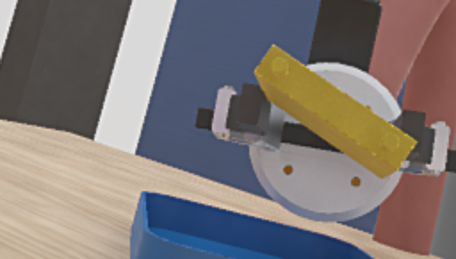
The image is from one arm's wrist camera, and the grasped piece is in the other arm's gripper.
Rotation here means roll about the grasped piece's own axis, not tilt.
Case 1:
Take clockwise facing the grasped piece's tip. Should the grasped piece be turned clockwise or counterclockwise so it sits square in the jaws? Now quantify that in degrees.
25 degrees counterclockwise

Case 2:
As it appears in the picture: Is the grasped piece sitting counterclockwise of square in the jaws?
No

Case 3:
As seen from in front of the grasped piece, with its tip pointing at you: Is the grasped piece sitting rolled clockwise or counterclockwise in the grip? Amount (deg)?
25 degrees clockwise

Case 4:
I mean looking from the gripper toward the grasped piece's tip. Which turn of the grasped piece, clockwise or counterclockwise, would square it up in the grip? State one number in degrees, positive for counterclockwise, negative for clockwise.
-25
